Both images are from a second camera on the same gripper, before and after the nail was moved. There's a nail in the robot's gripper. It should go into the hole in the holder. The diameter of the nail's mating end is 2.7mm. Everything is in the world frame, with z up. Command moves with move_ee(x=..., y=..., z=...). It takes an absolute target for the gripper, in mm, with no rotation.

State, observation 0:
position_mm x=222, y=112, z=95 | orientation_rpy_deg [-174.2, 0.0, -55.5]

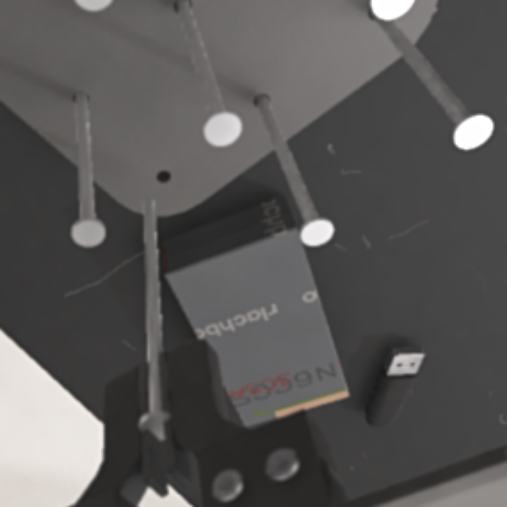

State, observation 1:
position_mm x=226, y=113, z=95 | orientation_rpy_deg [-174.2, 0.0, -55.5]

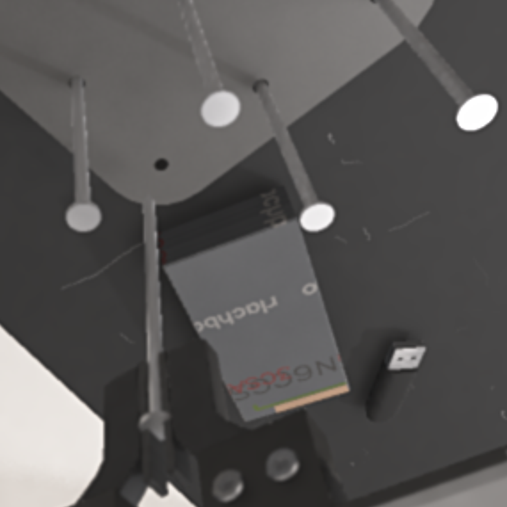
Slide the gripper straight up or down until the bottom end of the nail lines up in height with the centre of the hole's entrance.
move_ee(x=226, y=113, z=87)
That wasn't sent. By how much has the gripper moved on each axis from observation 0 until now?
x=4, y=1, z=0
